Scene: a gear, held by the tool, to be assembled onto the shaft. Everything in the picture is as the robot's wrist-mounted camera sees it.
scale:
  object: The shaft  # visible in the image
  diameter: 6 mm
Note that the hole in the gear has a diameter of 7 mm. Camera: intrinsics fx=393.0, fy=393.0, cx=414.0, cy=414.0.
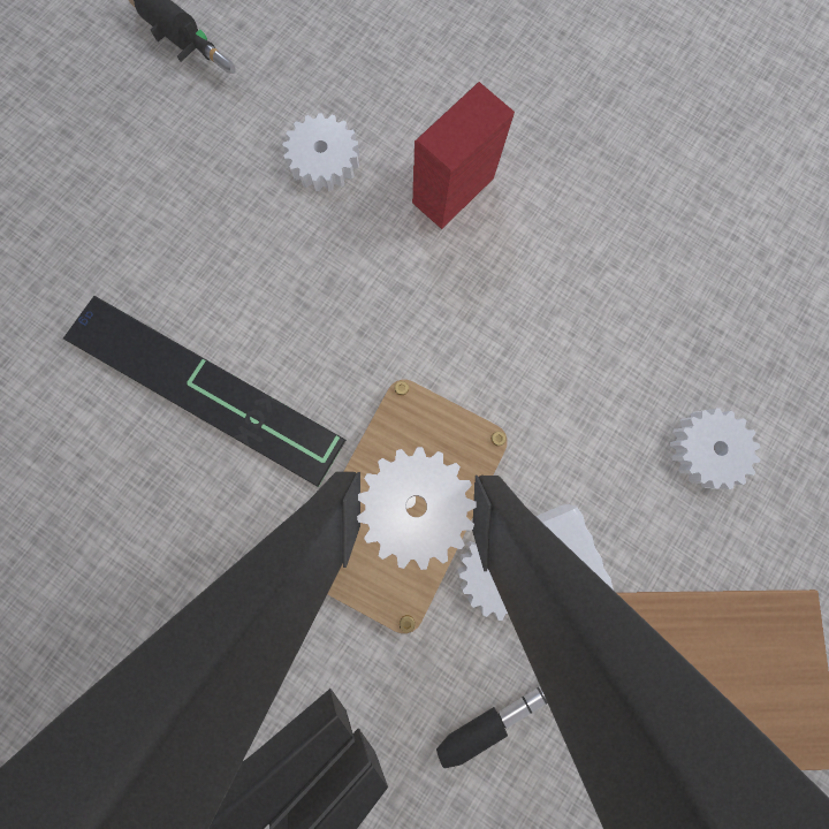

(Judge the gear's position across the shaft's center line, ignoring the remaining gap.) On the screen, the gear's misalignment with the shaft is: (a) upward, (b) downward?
(b) downward

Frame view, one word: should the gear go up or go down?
up

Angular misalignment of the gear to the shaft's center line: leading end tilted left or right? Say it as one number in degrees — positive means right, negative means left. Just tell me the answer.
2

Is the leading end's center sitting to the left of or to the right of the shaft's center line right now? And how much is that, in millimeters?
Right, 2.7 mm

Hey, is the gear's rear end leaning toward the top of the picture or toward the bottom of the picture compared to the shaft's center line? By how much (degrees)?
Up, 7 deg

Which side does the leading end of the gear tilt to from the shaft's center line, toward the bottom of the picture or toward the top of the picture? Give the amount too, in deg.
Down, 7 deg

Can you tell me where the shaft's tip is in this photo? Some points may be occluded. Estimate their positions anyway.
[407, 500]

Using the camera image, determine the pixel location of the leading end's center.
[416, 506]

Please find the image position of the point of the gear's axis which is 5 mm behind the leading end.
[416, 506]

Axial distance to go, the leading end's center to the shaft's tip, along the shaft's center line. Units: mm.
Can't tell exactly when looking along the axis: probably 8 to 24 mm. A side view would settle it.

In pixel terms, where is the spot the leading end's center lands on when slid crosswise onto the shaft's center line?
[408, 504]

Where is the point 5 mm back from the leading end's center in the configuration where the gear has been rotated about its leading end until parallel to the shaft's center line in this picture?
[416, 508]

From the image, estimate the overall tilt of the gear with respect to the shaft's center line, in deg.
7 deg
